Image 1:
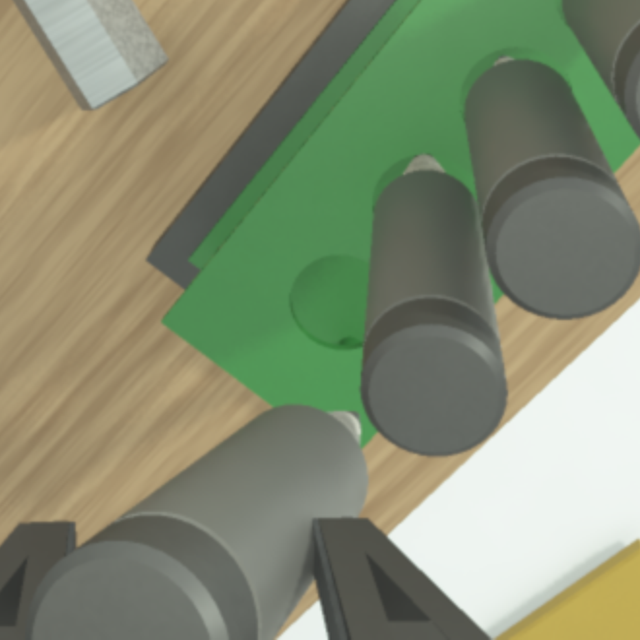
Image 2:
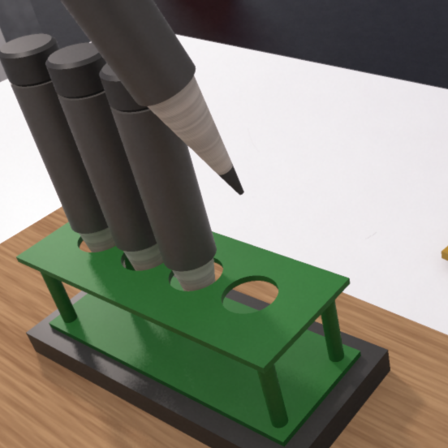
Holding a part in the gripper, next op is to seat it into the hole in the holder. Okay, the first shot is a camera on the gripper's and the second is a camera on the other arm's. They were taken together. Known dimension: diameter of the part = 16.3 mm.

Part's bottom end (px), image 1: (354, 416)
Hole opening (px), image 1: (341, 302)
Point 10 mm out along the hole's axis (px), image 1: (338, 327)
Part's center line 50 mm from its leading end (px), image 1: (273, 499)
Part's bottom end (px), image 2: (241, 192)
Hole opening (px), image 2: (249, 294)
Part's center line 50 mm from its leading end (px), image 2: (134, 39)
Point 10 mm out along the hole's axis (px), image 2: (242, 267)
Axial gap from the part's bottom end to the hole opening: 32 mm
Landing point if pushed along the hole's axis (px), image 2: (263, 284)
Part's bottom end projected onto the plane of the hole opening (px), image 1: (361, 326)

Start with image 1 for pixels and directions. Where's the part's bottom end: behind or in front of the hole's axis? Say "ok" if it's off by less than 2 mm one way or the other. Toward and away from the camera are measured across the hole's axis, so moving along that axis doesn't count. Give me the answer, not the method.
Behind

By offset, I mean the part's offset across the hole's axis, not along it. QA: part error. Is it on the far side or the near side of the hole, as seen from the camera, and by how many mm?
Far side, 4 mm

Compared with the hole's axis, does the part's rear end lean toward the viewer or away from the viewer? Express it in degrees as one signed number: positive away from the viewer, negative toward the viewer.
-16

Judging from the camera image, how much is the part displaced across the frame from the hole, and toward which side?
4 mm toward the right

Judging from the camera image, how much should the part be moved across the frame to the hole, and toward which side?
4 mm toward the left

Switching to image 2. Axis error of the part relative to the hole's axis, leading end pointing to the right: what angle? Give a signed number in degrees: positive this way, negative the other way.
17

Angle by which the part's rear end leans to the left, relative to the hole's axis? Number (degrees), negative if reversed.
17

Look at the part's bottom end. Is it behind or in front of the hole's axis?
Behind

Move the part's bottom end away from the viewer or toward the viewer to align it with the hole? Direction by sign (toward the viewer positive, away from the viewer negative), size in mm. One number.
3

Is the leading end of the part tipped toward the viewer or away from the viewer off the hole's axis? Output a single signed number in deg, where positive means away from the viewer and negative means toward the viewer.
5

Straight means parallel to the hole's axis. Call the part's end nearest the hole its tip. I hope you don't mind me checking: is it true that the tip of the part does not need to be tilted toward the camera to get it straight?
No
